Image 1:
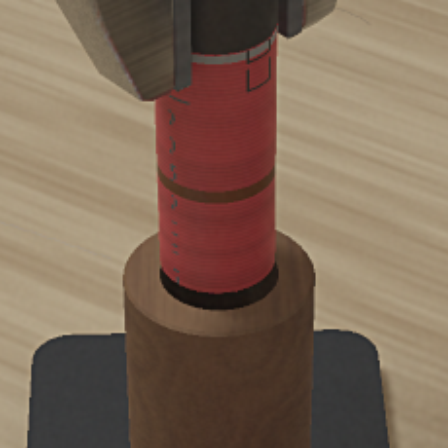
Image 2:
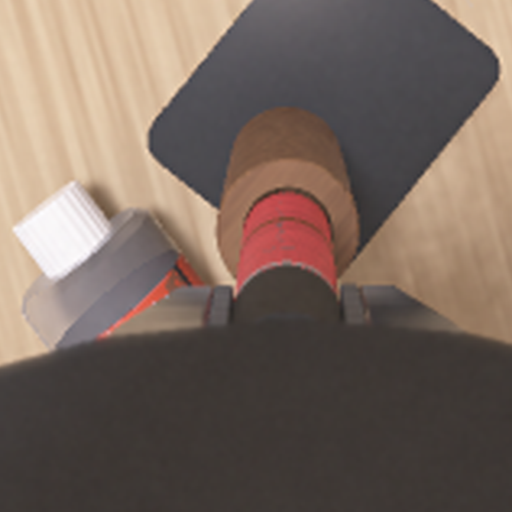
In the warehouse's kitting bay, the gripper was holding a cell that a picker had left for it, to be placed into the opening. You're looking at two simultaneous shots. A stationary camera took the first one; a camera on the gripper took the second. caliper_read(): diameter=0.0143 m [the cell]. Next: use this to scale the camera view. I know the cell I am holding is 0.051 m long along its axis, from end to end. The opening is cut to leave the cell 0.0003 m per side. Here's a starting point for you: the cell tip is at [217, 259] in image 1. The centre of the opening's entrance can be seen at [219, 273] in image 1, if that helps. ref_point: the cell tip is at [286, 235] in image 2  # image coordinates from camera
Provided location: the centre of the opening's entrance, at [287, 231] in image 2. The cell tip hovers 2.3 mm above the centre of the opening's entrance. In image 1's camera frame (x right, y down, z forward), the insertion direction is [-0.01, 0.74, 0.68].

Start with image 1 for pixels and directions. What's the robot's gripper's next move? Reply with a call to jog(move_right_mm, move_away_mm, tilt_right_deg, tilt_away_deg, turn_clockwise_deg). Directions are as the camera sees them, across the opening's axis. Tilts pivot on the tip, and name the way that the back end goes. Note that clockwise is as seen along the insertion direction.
jog(0.2, 0.1, 0, 0, 0)
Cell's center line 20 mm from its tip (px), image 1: [215, 124]
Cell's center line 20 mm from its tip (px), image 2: [286, 279]
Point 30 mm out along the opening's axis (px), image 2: [289, 300]
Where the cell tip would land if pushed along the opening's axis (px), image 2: [286, 231]
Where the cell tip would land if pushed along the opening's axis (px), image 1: [217, 273]
